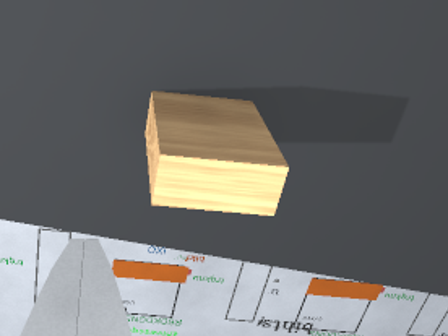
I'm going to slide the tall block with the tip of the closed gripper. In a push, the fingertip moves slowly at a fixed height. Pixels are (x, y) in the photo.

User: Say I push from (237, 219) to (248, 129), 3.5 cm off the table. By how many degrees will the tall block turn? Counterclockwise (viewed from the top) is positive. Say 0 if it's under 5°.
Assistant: 43
